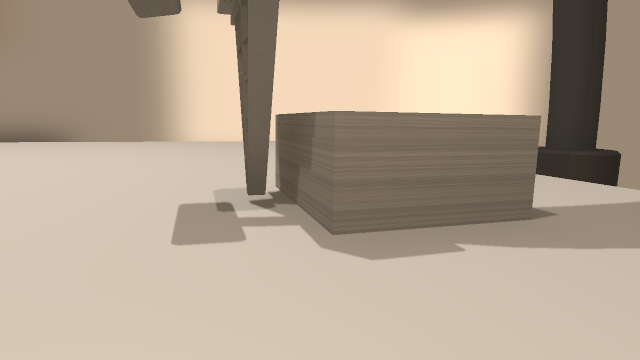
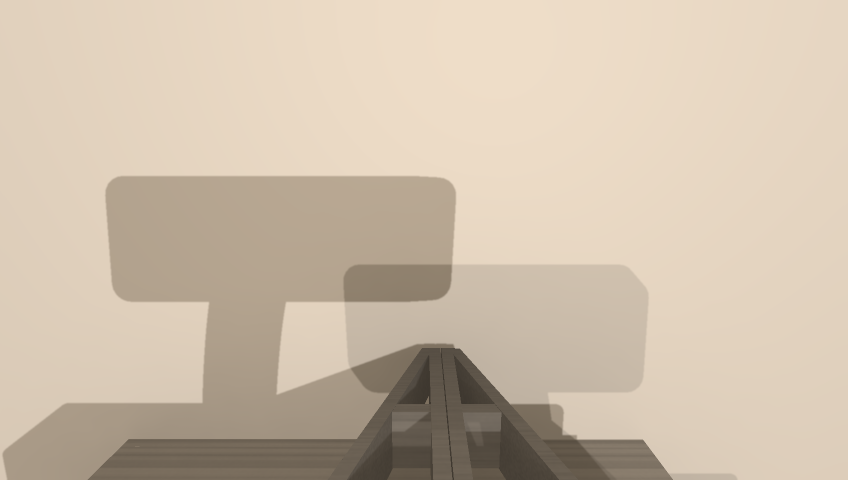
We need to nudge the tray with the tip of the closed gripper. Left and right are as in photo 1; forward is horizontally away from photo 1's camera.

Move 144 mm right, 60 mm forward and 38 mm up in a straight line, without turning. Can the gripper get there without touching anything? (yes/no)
no
